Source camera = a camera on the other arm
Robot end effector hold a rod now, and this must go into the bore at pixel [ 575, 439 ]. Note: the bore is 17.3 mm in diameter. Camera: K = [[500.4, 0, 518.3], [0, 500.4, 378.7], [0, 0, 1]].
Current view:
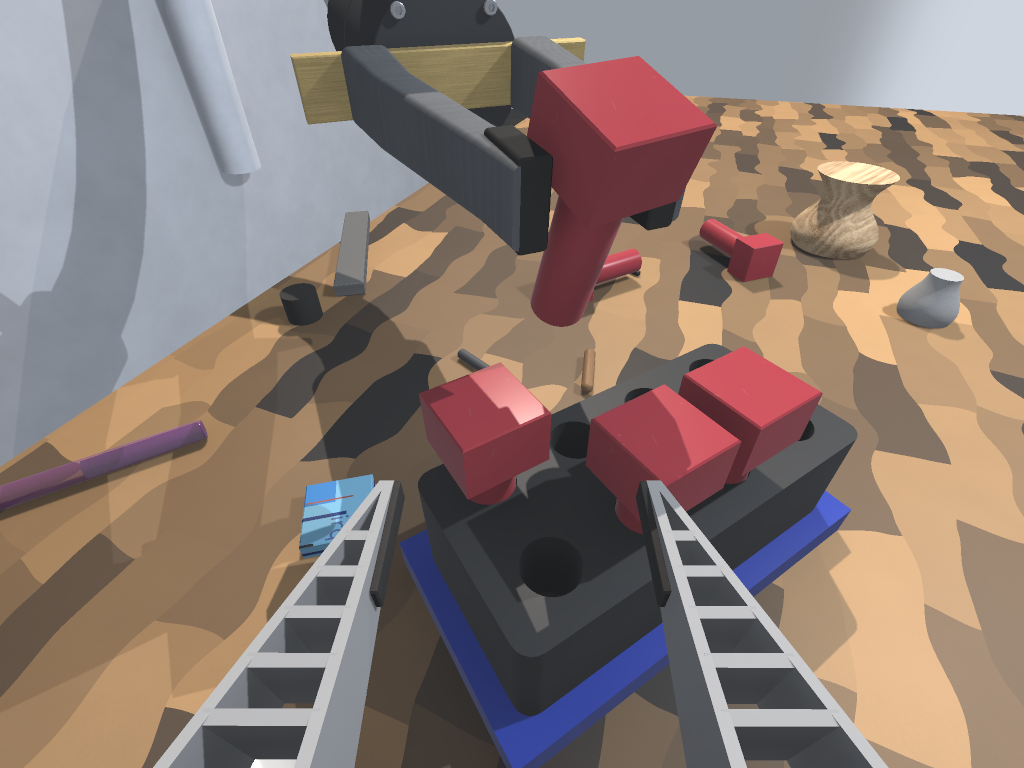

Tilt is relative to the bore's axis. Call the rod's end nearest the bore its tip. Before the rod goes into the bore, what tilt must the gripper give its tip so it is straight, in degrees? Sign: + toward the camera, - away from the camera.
+17.9°
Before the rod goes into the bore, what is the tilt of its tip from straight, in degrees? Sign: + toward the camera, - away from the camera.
-17.9°
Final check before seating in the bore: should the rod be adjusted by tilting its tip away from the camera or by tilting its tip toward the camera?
It should be adjusted by tilting its tip 17.9° toward the camera.
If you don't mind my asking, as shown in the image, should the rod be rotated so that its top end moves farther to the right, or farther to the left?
Its top end should move 11.4° farther to the left.
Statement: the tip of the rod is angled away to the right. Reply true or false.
false
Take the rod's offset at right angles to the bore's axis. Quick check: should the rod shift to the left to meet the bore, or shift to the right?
It should shift to the right.
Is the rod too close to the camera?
No.
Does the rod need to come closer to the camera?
Yes.
